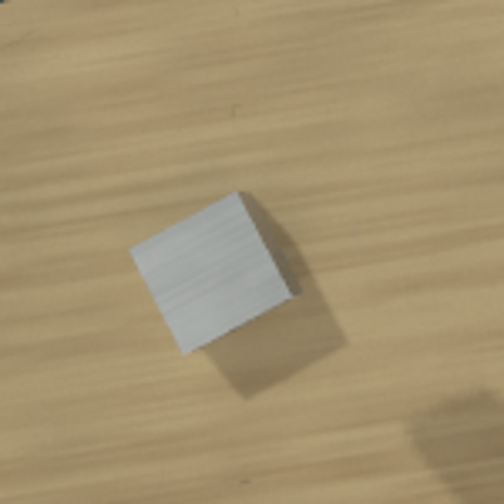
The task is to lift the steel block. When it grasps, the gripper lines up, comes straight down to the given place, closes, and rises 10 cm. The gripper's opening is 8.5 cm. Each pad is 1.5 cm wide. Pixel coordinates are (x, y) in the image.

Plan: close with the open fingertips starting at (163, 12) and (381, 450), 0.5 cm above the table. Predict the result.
It's held firmly, and lifts cleanly.
